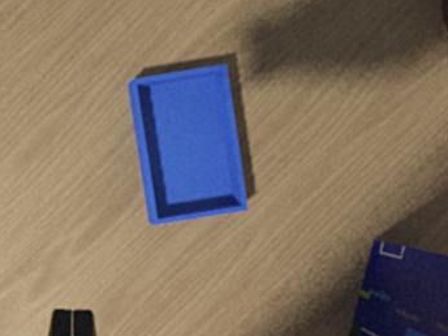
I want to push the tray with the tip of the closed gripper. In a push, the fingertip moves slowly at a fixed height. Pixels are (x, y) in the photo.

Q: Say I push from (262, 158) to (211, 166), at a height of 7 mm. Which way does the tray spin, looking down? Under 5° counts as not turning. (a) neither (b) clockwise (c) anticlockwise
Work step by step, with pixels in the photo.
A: In the photo, it goes mostly left.
The center of mass is at (184, 146).
The push's line passes below the center of mass.
Pushing left, below the center of mass, turns it clockwise.
Answer: b
